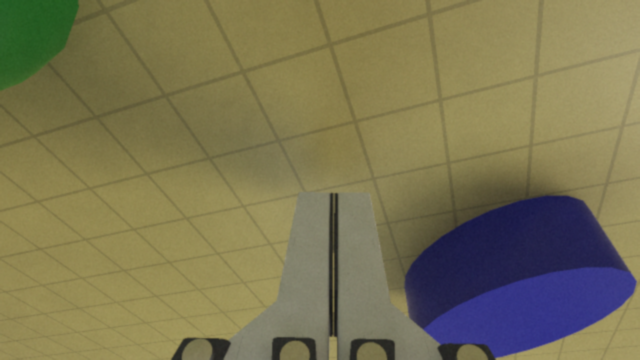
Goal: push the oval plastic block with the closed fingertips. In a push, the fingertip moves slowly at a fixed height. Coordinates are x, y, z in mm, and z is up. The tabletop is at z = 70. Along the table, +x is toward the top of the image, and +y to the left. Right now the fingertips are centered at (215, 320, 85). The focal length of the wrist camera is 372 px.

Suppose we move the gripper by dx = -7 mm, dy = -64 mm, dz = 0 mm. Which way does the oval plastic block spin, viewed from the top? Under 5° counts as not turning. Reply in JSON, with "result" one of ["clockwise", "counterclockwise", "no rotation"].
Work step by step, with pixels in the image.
The push goes from (333, 221) to (581, 244).
In the image, it goes mostly right.
The center of mass is at (496, 288). Projected to the push's height, it's at (499, 296).
The push's line passes above the center of mass.
Pushing right, above the center of mass, turns it clockwise.
Answer: {"result": "clockwise"}
